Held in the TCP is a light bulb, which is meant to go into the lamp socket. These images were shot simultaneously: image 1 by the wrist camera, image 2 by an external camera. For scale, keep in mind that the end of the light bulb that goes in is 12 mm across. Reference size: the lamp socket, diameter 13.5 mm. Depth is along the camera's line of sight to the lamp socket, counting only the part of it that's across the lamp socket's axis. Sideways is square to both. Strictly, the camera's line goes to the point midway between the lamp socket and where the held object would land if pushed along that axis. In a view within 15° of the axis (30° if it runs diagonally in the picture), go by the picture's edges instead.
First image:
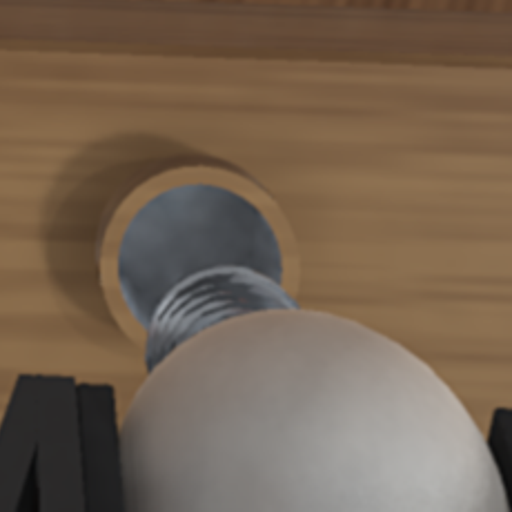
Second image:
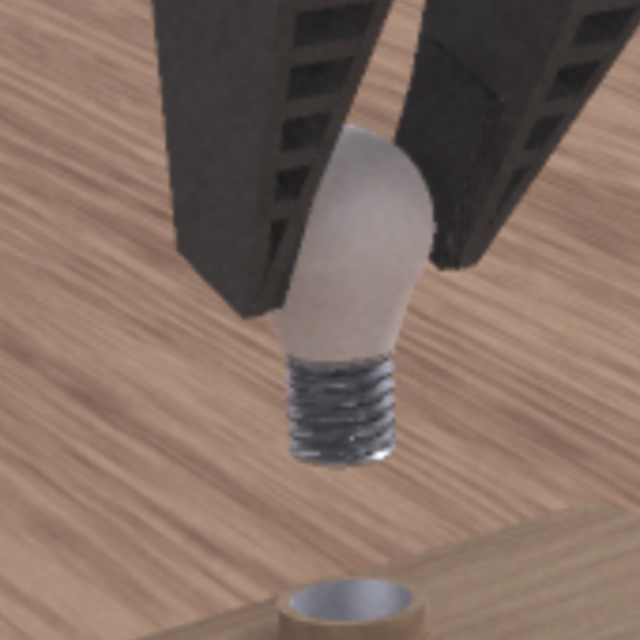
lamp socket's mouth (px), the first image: [199, 267]
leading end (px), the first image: [226, 347]
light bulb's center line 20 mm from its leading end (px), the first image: [283, 476]
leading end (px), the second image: [342, 452]
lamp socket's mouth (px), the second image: [351, 599]
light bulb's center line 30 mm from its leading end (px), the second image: [331, 181]
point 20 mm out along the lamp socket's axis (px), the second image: [344, 425]
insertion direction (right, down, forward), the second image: [0.00, 0.94, 0.33]
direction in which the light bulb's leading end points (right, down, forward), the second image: [0.00, 0.94, 0.33]
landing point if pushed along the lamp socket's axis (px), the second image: [348, 601]
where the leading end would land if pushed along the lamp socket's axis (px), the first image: [192, 269]
